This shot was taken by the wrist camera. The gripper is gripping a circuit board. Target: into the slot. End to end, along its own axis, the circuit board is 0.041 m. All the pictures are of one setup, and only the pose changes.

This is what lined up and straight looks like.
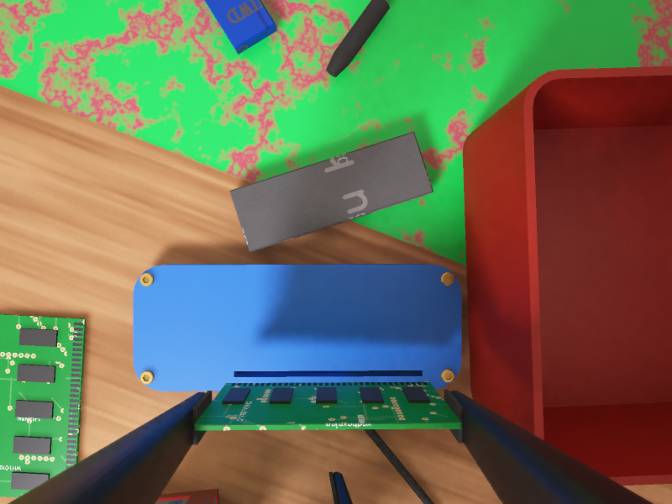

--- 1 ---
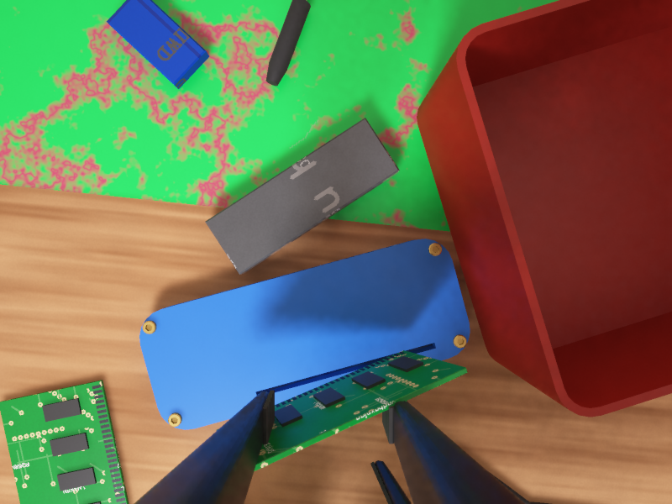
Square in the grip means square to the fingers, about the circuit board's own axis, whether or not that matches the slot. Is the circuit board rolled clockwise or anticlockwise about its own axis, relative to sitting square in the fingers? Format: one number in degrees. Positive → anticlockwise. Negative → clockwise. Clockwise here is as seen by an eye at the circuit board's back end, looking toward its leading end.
+19
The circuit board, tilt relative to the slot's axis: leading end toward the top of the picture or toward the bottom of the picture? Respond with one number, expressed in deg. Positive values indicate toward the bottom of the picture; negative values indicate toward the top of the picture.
+4
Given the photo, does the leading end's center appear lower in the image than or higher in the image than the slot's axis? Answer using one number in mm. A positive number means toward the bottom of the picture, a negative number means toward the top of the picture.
+2
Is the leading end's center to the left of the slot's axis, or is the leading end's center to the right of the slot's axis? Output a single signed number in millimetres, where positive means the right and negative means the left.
-11
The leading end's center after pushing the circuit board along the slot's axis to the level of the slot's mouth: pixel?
(317, 375)
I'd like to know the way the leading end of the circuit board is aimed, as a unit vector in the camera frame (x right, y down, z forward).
[-0.31, 0.07, 0.95]

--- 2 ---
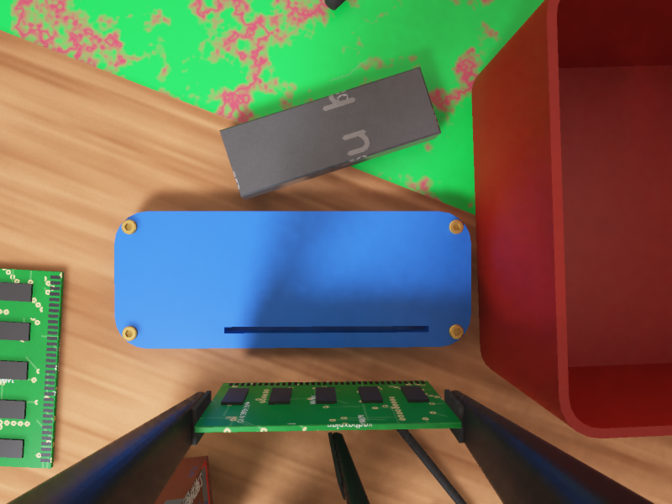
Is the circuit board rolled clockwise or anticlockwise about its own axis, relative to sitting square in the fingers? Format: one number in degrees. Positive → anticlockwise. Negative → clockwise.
0
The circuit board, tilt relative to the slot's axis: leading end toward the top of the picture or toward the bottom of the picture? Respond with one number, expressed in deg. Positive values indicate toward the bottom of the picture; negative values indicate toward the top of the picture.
0
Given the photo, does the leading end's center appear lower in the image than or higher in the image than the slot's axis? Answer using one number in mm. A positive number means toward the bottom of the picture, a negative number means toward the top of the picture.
+19
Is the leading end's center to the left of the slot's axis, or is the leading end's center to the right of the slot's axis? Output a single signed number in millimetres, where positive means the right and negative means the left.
0
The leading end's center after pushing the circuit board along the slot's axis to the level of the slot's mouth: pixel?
(326, 383)
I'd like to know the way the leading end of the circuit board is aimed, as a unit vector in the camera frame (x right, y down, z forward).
[-0.04, -0.01, 1.00]
